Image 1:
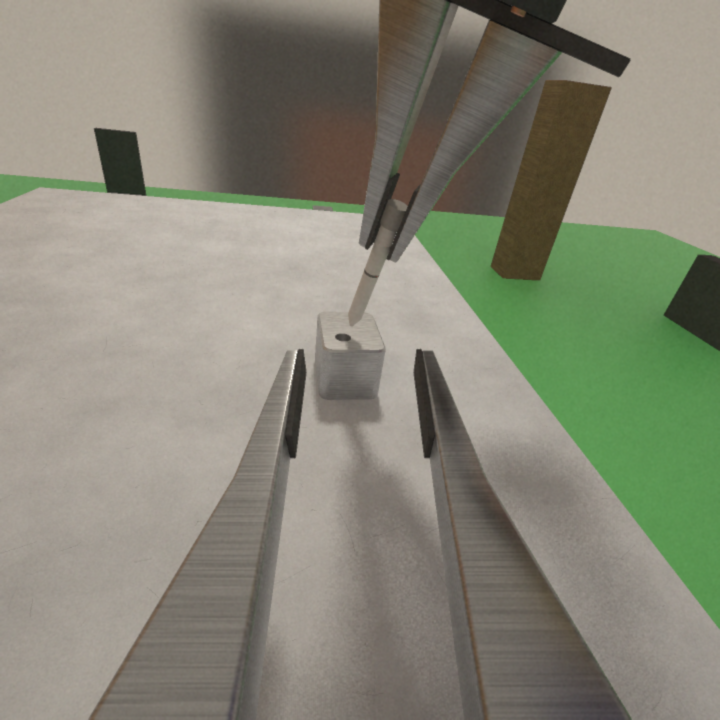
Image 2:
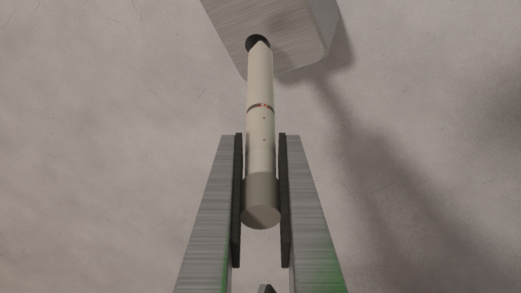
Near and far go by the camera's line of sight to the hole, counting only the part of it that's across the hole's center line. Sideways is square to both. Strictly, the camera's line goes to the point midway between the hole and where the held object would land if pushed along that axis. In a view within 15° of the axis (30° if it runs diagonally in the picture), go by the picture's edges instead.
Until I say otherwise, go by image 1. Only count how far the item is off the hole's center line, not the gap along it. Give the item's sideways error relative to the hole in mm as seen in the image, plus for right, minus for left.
+4.4 mm
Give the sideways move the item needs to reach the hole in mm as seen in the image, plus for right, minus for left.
-4.4 mm
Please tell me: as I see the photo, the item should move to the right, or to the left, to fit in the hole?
To the left
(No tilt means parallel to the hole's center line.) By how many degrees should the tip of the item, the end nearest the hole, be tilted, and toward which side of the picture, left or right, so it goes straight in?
11° to the right
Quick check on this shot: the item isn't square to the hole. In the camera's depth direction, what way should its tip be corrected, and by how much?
Toward the camera, 12°
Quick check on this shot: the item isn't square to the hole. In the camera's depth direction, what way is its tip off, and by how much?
Away from the camera, 12°
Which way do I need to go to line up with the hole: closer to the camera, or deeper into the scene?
Closer to the camera.
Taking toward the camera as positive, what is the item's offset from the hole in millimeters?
-4.1 mm
